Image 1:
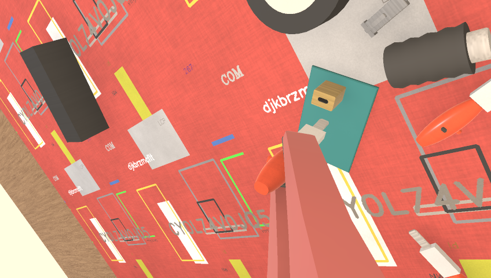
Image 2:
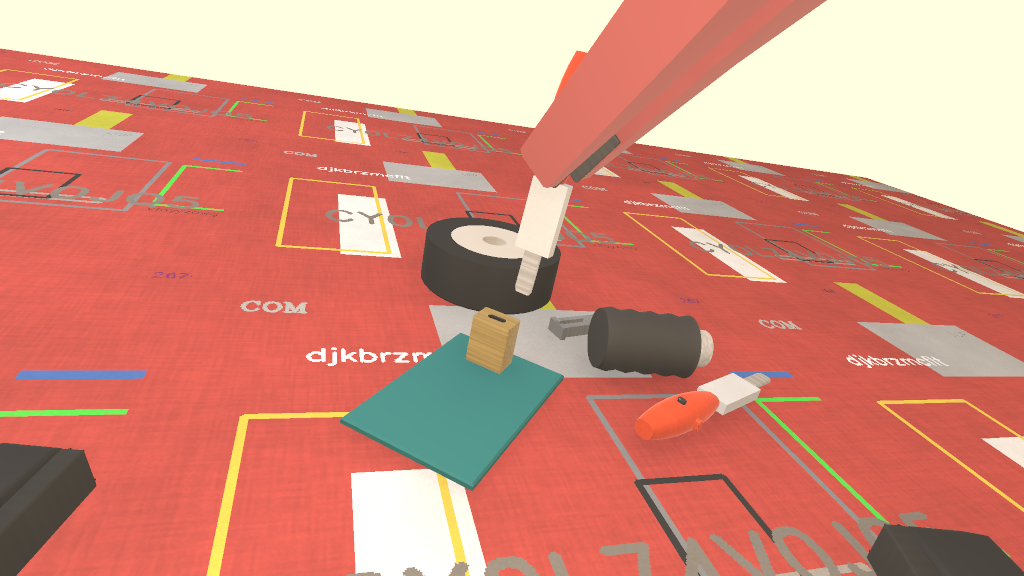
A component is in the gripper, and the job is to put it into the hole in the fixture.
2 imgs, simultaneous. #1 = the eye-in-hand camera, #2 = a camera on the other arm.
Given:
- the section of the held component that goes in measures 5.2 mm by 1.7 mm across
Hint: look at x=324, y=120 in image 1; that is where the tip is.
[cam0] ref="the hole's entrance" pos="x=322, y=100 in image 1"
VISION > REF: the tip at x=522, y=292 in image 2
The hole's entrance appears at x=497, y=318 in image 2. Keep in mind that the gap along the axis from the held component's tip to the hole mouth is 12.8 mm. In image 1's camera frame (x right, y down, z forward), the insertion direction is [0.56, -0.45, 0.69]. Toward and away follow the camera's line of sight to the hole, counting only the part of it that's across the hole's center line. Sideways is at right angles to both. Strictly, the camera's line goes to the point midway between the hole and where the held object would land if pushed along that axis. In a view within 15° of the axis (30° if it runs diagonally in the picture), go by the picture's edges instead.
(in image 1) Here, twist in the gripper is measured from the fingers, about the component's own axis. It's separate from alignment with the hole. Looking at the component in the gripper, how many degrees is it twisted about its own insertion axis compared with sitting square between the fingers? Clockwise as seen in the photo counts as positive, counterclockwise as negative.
-10°
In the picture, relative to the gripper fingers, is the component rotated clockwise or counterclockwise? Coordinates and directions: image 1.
It's rotated counterclockwise.
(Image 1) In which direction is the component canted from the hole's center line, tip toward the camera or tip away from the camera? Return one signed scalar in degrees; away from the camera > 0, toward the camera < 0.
4
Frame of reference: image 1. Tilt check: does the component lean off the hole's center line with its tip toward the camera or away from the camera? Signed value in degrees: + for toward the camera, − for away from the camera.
-4
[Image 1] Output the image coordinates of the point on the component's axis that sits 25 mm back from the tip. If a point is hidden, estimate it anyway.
x=305, y=141
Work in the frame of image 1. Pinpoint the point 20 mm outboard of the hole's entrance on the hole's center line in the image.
x=306, y=115
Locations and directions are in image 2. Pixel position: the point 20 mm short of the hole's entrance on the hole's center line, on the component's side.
x=509, y=258
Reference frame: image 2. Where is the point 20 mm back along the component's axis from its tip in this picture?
x=540, y=227
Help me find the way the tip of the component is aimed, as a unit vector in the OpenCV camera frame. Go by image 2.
[-0.24, 0.90, 0.36]
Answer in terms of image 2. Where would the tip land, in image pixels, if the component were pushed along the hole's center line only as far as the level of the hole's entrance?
x=514, y=331
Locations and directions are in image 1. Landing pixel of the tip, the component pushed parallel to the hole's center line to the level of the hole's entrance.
x=334, y=111
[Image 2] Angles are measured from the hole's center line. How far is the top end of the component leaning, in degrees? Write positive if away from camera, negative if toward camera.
+2°
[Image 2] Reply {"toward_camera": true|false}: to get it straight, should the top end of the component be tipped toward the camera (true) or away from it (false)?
{"toward_camera": true}
